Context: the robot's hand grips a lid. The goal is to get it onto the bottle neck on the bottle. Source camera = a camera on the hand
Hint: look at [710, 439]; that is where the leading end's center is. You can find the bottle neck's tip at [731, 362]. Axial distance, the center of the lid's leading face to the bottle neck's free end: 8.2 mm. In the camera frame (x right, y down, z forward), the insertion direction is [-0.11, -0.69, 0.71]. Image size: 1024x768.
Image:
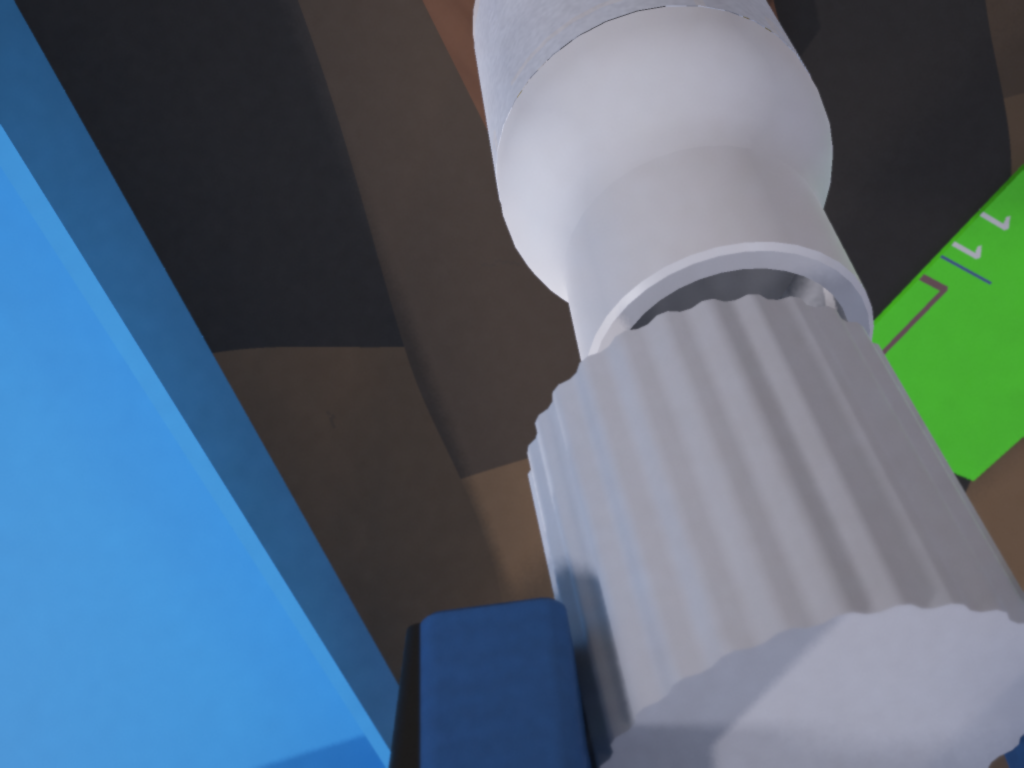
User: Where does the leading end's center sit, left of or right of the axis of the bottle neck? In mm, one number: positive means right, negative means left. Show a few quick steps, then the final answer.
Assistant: Leading end at [710, 439], bottle neck at [731, 362]
Gap along the axis ≈ 8.2 mm
Pushed straight on, it lands at [689, 373]
Its miss has a component of 42.8 px left
Scale that way ≈ 11.18 px/mm
Offset = 42.8 / 11.18 = 3.8 mm
Answer: -3.8

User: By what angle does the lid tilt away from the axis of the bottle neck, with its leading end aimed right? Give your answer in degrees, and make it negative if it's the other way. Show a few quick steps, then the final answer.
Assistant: Leading end at [710, 439]
20 mm back along its center line: [787, 638]
If it were straight, that would be at [773, 640]
The difference has a component of 13.4 px right
At about 13.92 px/mm, that's 13.4 / 13.92 = 1.0 mm
Its rear end leans asin(1.0 / 20) = 3° that way, so its leading end points left
Answer: -3

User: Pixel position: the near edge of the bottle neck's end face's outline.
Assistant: [699, 262]

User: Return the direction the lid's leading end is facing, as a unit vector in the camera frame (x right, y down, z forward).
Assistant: [-0.16, -0.68, 0.71]

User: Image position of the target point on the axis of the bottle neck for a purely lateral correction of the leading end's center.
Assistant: [754, 428]
